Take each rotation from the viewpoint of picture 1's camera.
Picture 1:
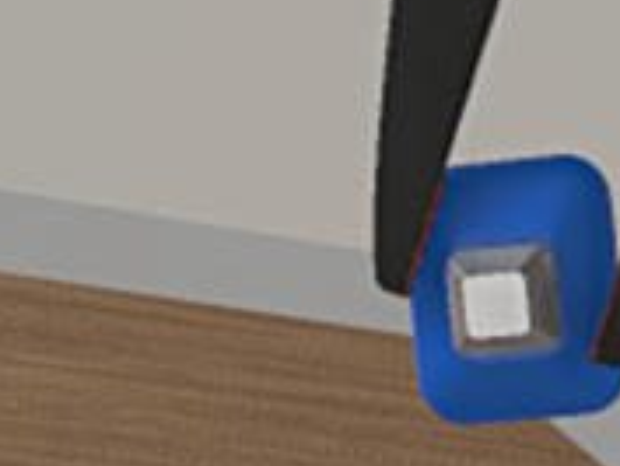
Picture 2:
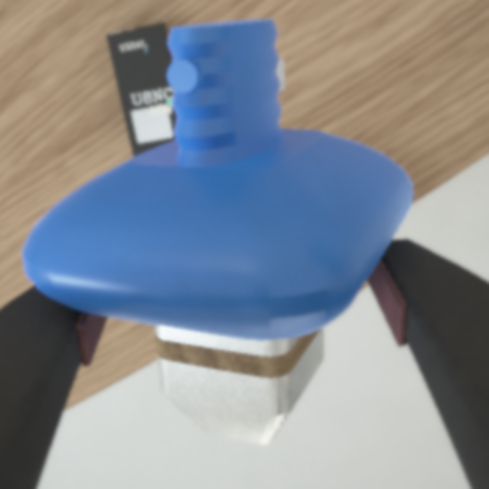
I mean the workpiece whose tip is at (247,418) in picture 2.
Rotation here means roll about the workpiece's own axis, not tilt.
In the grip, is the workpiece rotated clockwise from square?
no
